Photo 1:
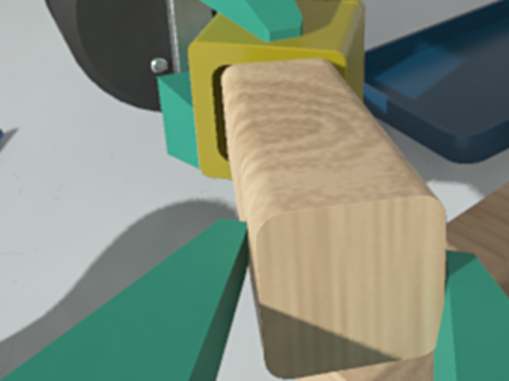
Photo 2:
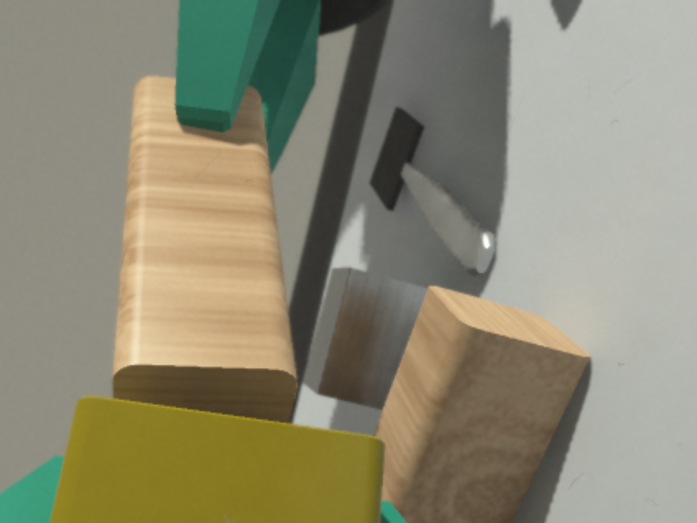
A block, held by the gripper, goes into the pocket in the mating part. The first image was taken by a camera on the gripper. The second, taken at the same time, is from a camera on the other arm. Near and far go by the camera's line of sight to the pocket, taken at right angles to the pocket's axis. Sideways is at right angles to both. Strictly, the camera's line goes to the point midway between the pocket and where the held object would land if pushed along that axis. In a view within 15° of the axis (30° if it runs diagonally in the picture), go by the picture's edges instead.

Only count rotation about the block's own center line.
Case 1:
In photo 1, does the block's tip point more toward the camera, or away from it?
away

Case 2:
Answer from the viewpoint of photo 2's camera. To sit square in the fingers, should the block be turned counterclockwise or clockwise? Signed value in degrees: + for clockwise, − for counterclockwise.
-9
